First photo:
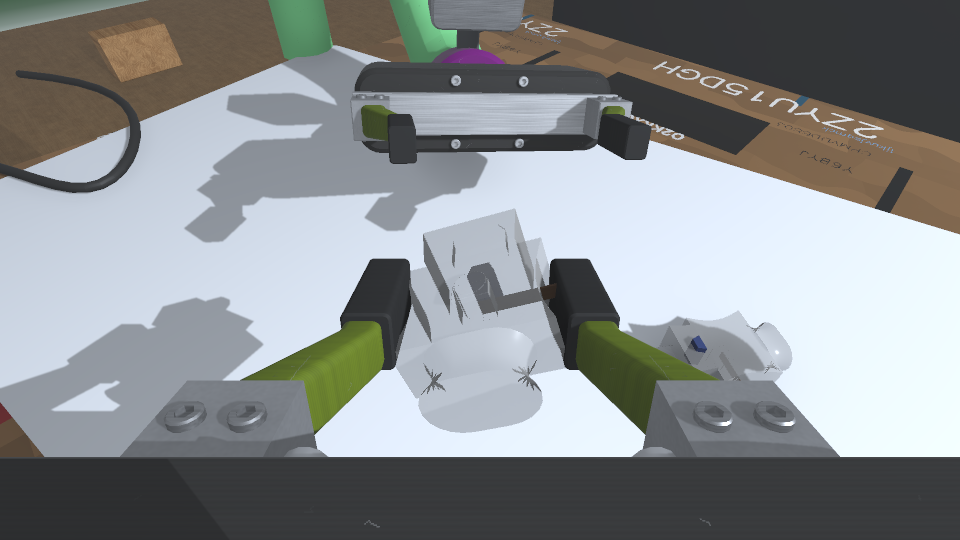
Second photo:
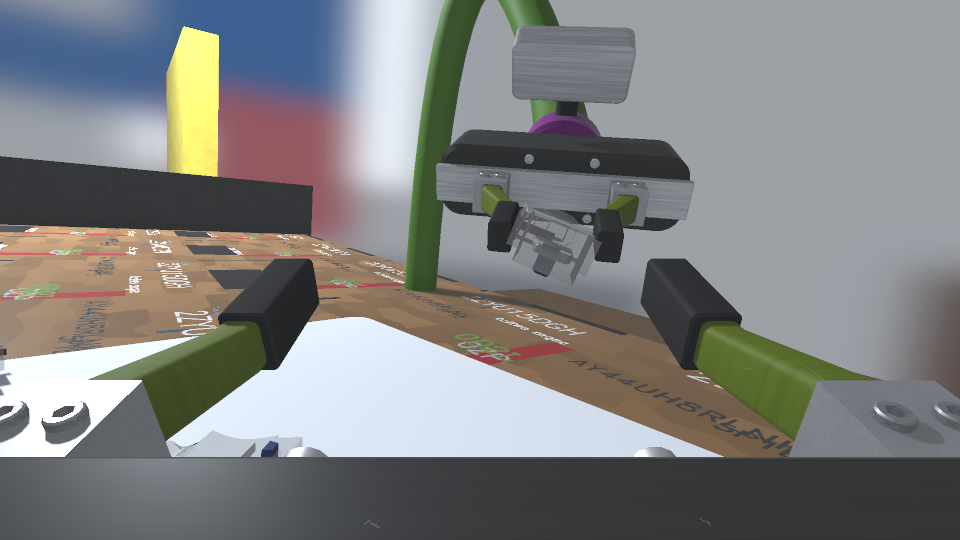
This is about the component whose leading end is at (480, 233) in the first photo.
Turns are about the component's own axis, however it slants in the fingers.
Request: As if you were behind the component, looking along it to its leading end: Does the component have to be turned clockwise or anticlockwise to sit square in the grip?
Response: Clockwise
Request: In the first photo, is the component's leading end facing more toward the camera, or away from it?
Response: Away
